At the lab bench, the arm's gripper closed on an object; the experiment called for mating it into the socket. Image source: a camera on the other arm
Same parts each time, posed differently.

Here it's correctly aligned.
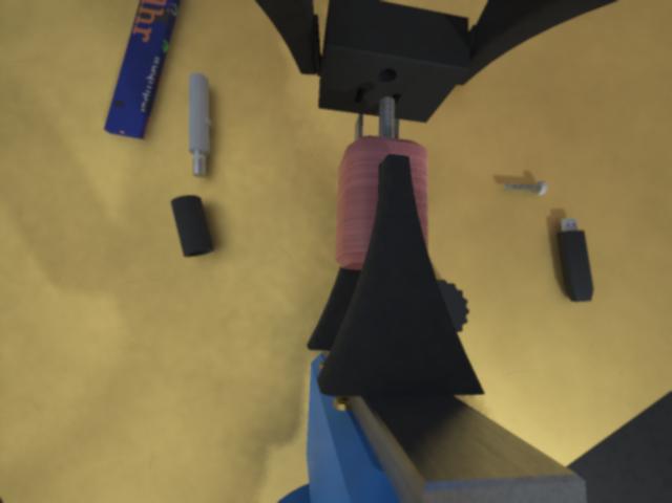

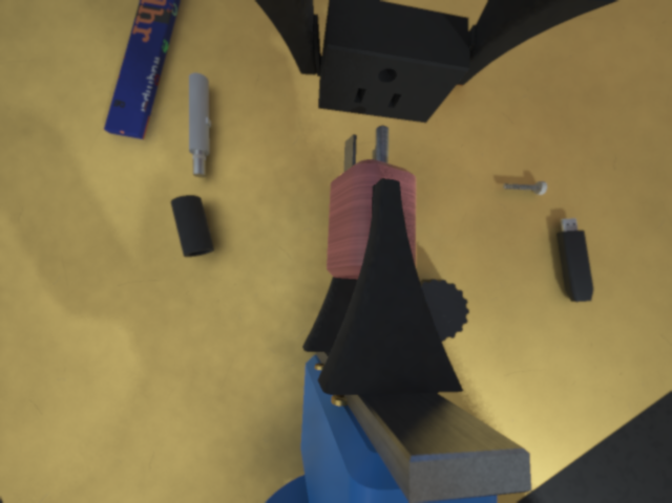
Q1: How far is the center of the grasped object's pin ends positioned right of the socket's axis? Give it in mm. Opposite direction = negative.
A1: -2.8
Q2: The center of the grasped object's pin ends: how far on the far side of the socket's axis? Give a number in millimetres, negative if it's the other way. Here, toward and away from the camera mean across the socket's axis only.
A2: 10.2
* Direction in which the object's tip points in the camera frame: [0.04, -0.99, 0.15]
